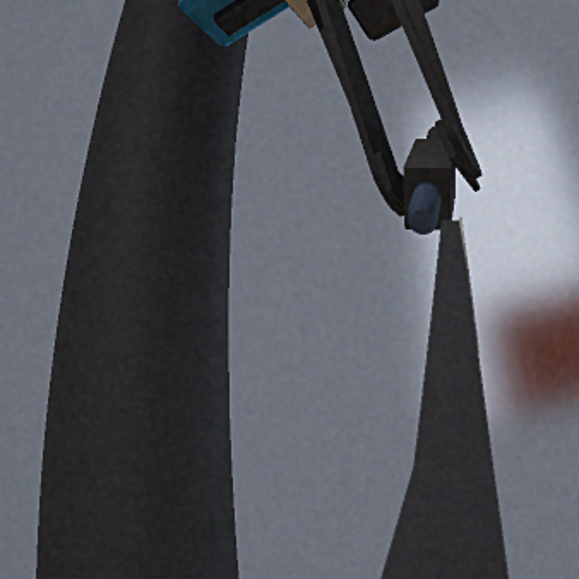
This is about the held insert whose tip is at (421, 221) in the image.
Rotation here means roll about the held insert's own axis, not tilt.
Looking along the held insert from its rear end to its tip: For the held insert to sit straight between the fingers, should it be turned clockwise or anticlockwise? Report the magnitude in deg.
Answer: clockwise, 28°

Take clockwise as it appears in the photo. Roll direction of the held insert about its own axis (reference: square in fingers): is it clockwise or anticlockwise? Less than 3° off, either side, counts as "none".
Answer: clockwise

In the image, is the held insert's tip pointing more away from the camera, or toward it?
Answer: toward
